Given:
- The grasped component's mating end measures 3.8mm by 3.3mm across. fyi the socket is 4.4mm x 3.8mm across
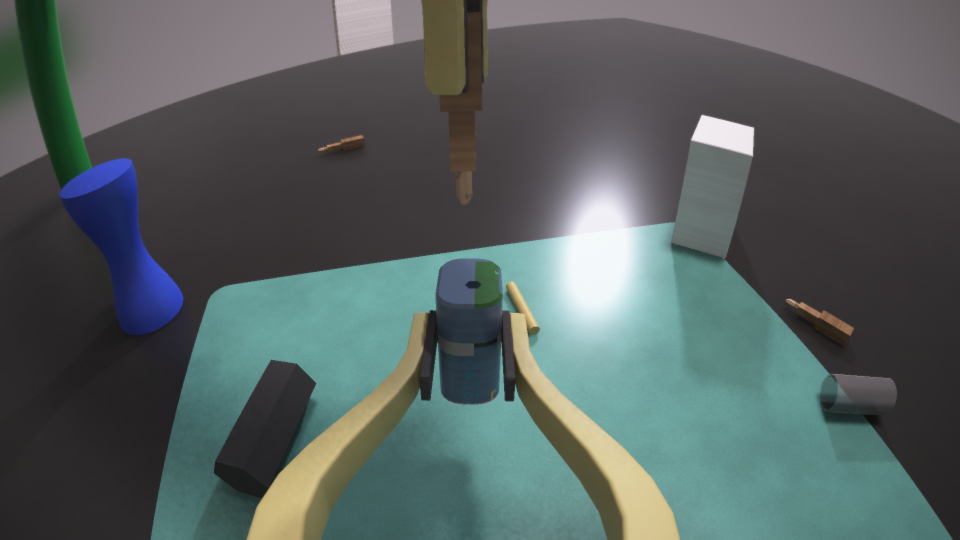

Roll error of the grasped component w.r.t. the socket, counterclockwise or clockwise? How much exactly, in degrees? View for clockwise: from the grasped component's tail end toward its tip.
Unclear from this view: somewhere between 23° clockwise and 7° counterclockwise. I'd look again from closer, or from another side.

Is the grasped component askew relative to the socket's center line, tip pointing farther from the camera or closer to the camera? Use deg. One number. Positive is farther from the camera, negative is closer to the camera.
1

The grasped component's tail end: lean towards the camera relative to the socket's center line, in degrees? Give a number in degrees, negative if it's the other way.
1

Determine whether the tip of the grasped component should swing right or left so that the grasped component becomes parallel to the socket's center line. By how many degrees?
Left, 1°

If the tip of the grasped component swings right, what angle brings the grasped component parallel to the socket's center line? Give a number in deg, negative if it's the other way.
-1

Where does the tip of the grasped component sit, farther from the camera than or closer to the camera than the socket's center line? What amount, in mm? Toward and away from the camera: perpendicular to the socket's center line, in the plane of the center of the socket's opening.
Closer, 0.3 mm

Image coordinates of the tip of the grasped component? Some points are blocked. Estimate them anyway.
(464, 203)

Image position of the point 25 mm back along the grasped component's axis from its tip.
(461, 100)

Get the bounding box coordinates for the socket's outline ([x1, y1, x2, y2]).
[465, 281, 481, 288]

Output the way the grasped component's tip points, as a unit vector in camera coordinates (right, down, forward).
[0.02, 0.87, 0.49]

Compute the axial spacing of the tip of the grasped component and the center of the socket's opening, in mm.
22.7 mm

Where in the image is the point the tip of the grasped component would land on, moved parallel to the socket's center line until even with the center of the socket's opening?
(465, 285)
